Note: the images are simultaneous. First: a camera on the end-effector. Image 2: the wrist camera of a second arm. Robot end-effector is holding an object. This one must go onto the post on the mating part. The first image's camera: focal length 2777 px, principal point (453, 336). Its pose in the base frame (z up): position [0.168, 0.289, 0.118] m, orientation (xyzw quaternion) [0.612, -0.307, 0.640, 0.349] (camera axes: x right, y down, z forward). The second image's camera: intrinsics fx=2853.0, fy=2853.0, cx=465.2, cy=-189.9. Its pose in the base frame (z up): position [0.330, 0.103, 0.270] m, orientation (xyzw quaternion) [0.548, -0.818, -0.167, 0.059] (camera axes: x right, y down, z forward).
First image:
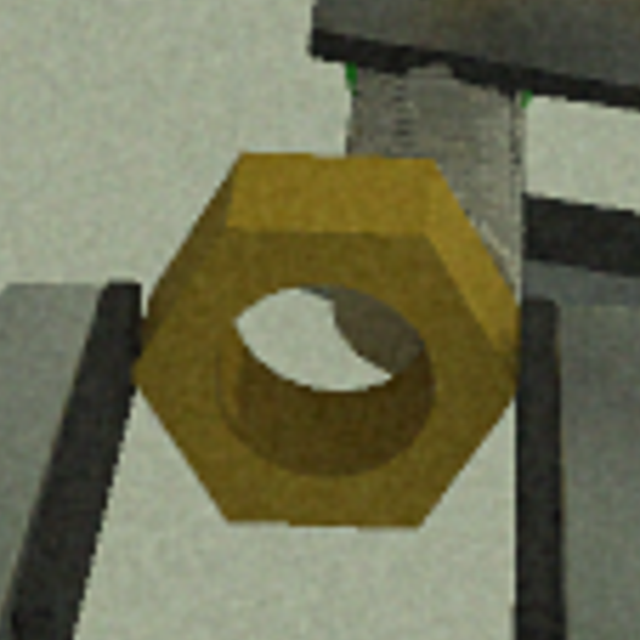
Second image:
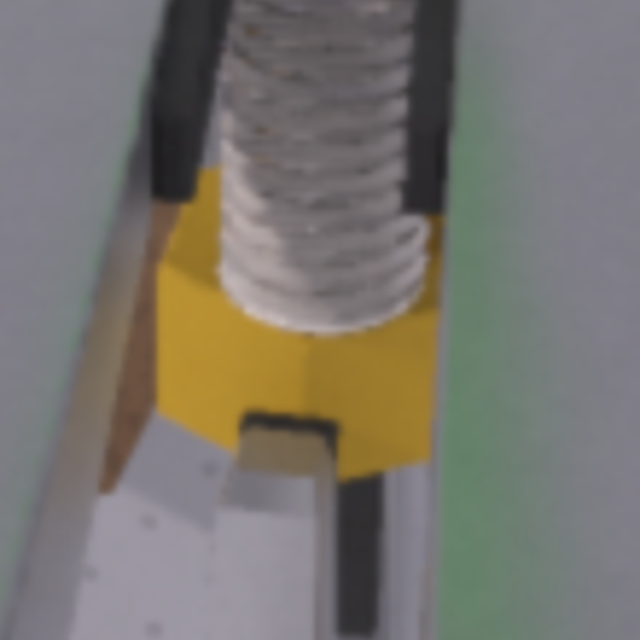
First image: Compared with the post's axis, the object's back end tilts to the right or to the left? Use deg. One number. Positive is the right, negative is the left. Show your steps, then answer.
Leading end at (335, 299)
10 mm back along its center line: (324, 381)
If it were straight, that would be at (324, 381)
The difference has a component of 0.0 px to the right
At about 17.67 px/mm, that's 0.0 / 17.67 = 0.0 mm
Its back end leans asin(0.0 / 10) = 0° that way
Answer: 0
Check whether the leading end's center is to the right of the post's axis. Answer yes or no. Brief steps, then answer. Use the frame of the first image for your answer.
Leading end at (335, 299), post at (425, 300)
Gap along the axis ≈ 0.2 mm
Pushed straight on, it lands at (335, 297)
Its miss has a component of 89.6 px to the left
Scale that way ≈ 16.72 px/mm
Offset = 89.6 / 16.72 = 5.4 mm
Answer: no
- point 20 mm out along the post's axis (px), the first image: (413, 475)
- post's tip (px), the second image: (322, 279)
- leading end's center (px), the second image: (338, 232)
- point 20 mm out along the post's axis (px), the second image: (312, 562)
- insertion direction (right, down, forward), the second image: [0.05, -0.92, -0.40]
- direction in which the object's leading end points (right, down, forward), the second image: [0.05, -0.92, -0.40]
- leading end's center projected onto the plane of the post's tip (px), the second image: (338, 230)
